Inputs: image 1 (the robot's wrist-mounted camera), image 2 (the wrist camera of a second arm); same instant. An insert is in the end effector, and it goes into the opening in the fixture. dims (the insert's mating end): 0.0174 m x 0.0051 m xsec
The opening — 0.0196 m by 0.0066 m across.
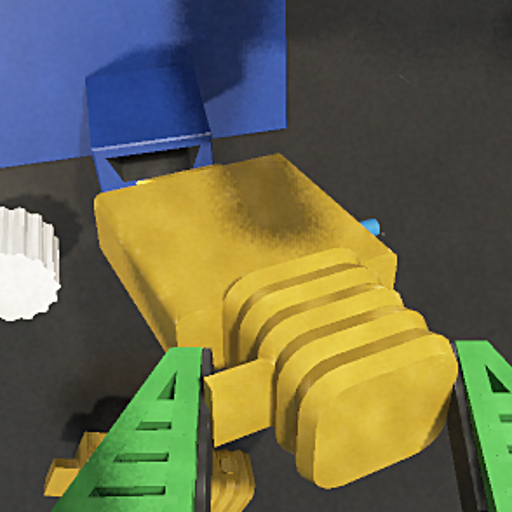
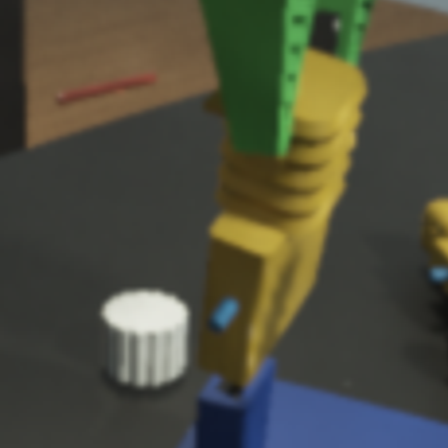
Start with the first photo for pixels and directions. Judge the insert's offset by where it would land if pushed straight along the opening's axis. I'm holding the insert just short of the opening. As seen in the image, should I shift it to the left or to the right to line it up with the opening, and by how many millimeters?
To the left, 3.9 mm

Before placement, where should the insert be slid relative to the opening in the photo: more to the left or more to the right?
It should be slid more to the left.

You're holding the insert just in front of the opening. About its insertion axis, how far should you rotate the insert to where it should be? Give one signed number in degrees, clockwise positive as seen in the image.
-5°

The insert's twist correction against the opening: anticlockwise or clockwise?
The twist correction is anticlockwise.

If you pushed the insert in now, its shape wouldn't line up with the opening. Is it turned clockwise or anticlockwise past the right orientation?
It's turned clockwise past it.

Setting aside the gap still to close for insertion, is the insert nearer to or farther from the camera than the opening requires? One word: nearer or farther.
nearer

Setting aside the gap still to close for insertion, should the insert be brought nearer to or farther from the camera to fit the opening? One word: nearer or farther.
farther

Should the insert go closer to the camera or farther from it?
Farther

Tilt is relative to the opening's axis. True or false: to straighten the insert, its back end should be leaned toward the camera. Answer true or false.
false

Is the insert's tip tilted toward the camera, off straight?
No.

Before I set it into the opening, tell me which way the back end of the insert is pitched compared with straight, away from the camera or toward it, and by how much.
Toward the camera by 7°

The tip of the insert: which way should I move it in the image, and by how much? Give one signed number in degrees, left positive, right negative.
-16°

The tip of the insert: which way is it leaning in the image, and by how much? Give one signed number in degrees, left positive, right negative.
16°
